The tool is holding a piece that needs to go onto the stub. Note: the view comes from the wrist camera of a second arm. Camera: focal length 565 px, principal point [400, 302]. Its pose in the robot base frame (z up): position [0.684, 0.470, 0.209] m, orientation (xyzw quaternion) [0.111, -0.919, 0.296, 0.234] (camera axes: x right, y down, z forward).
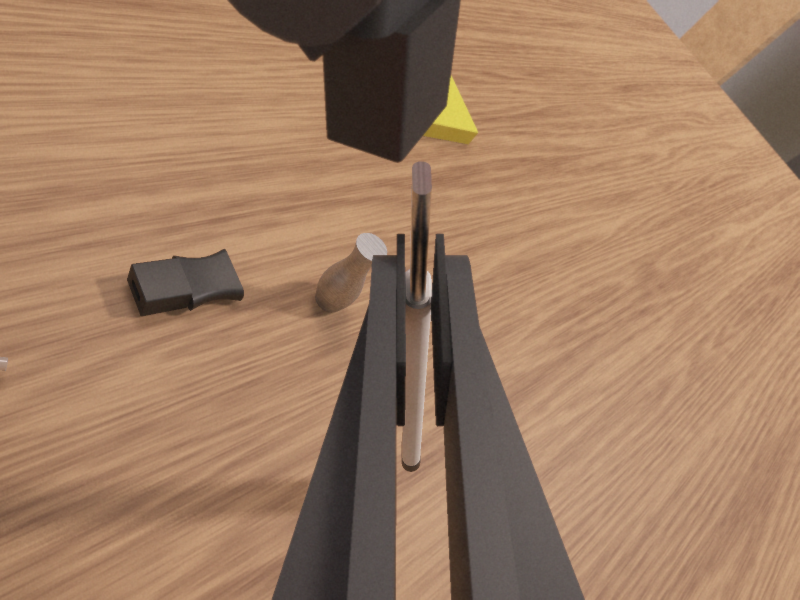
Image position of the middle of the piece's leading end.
[389, 121]
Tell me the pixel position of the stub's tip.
[421, 177]
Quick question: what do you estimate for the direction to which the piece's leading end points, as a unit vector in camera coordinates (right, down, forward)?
[-0.06, 0.64, 0.77]
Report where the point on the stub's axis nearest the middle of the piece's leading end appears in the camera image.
[425, 90]
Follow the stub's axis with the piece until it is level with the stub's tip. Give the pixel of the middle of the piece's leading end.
[390, 208]
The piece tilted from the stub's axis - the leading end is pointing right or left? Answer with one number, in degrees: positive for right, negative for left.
-3
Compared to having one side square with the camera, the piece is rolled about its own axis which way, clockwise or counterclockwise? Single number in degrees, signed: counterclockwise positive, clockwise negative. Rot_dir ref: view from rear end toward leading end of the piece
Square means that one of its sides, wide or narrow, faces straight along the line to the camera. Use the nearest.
-25
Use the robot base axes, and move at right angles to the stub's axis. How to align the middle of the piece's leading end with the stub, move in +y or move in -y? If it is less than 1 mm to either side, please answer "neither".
-y
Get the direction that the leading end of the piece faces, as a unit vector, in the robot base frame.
[-0.45, 0.06, -0.89]
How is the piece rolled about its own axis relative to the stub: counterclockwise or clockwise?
clockwise
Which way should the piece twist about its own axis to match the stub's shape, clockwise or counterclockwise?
counterclockwise
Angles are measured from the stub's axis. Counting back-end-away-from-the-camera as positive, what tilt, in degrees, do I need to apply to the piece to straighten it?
-3 degrees
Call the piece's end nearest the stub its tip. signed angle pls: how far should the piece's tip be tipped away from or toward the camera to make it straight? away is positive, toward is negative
+3°
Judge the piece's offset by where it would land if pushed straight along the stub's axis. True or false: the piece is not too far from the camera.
True
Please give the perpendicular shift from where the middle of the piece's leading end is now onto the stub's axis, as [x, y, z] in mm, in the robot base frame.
[-4.4, -8.4, 2.5]
